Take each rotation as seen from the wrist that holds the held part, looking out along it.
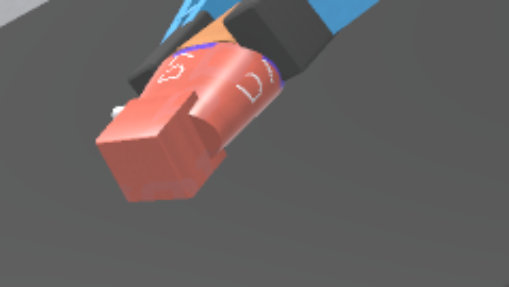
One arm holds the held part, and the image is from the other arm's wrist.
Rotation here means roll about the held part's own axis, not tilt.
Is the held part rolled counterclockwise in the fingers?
Yes
